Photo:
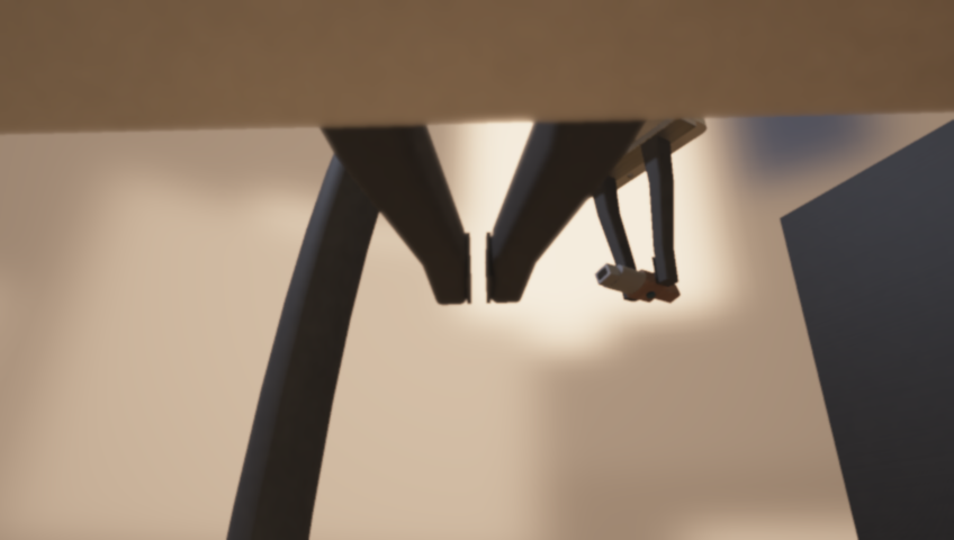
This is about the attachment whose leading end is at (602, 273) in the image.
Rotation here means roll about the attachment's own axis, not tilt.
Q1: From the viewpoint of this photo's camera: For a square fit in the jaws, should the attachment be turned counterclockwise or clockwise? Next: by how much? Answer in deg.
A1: clockwise, 15°
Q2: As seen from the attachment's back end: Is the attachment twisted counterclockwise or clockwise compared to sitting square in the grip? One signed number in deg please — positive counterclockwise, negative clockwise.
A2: -15
